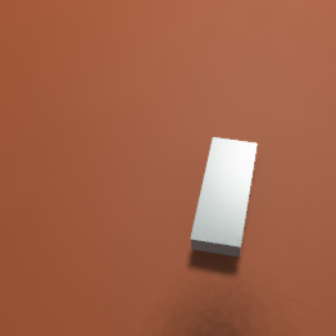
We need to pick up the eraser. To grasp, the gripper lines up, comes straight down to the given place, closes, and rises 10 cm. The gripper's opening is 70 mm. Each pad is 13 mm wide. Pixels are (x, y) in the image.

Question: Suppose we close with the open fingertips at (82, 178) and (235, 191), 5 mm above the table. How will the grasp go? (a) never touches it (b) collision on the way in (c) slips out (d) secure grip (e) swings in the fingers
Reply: b
